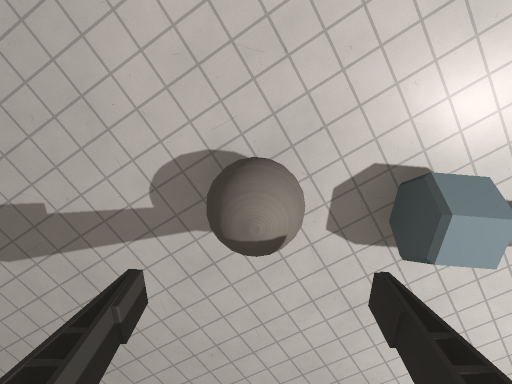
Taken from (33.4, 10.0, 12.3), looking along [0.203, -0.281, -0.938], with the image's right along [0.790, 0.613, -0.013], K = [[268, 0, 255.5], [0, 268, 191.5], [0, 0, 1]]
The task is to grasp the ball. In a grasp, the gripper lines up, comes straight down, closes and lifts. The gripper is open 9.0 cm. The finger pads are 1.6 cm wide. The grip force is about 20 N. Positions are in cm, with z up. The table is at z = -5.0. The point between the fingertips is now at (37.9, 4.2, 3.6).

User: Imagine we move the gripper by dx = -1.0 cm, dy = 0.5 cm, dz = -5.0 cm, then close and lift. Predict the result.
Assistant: It's held firmly, and lifts cleanly.

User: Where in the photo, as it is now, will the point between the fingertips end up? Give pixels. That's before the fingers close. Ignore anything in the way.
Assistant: (249, 212)

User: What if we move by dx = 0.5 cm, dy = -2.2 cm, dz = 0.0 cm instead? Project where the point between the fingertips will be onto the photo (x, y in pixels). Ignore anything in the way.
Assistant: (235, 326)

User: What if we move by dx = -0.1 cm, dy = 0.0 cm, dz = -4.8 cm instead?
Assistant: (257, 229)

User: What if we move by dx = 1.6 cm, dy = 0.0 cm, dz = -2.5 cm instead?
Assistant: (283, 269)

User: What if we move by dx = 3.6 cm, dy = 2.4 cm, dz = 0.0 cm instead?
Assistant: (366, 294)

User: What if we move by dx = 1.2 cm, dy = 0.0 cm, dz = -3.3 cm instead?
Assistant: (276, 257)

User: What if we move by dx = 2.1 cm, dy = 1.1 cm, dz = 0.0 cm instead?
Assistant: (316, 296)

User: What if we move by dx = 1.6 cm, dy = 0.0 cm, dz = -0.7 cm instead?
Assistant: (287, 295)
